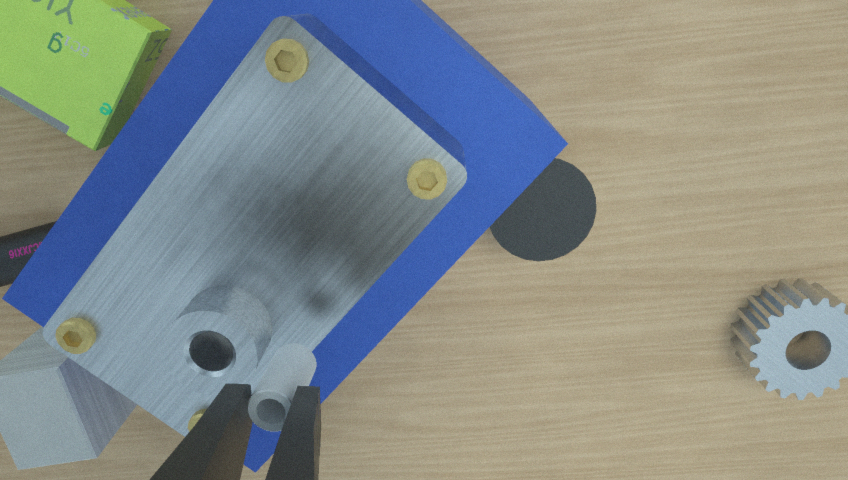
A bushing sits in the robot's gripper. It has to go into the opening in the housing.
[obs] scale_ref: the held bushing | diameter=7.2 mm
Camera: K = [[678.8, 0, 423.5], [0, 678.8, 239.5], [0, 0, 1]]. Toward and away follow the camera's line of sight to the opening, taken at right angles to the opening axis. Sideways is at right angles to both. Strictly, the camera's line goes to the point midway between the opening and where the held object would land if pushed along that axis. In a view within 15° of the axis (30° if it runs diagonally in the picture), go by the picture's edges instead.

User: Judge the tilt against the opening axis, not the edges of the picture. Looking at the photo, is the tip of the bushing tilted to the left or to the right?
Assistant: To the right.
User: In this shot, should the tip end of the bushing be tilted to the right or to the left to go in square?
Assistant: It should be tilted to the left.
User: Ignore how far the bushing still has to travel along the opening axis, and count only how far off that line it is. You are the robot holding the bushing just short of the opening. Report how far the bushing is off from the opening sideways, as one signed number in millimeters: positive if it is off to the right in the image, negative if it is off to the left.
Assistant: +13.1 mm
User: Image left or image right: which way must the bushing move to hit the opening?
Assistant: Image left
